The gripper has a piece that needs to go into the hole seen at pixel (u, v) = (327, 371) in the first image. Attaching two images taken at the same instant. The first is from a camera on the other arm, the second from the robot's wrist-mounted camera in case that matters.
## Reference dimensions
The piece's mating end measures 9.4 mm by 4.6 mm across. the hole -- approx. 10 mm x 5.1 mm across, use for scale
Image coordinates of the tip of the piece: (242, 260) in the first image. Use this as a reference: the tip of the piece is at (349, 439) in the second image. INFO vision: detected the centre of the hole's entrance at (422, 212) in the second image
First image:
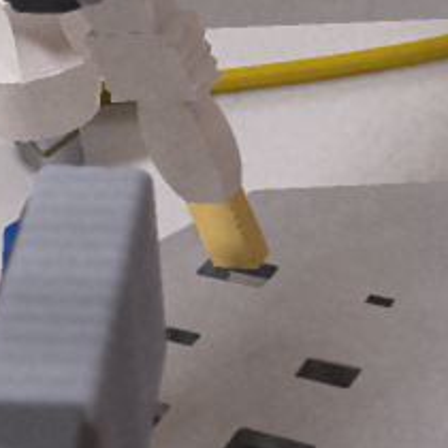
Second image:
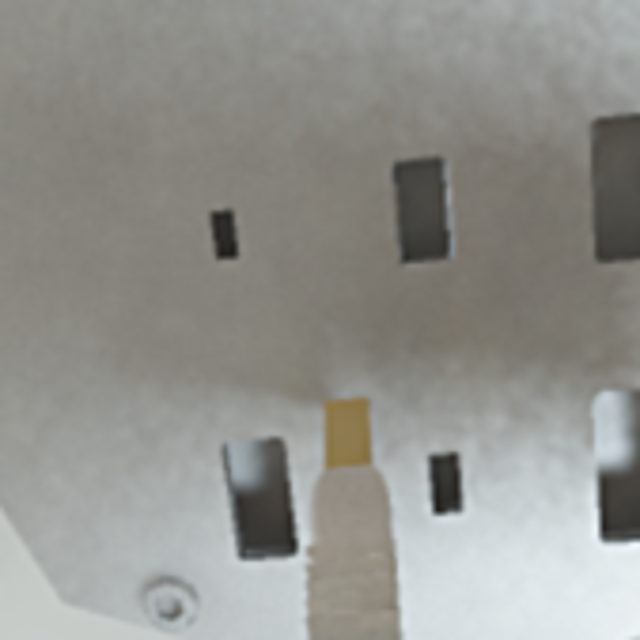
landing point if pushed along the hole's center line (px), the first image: (252, 318)
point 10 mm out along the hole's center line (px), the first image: (320, 324)
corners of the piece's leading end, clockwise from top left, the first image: (227, 251), (270, 253), (257, 269), (214, 266)

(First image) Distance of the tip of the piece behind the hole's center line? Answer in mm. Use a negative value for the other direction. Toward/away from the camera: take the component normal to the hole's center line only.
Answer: 18

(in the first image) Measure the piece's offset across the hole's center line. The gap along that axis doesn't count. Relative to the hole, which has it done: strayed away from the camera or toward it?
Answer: away

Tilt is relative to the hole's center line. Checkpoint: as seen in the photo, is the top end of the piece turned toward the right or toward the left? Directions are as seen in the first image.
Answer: left

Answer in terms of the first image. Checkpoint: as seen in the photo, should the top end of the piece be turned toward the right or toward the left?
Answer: right
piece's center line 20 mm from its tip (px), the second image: (353, 544)
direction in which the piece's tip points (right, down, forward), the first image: [0.30, 0.78, 0.55]
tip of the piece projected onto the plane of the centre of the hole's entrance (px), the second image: (358, 404)

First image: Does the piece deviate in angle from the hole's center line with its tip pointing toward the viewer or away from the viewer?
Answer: toward
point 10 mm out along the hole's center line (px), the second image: (418, 231)

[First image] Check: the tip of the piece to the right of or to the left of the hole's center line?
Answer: left

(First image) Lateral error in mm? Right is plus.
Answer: -11 mm

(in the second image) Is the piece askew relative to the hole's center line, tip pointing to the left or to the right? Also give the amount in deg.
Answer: left, 6°

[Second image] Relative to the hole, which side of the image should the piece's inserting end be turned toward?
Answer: Right
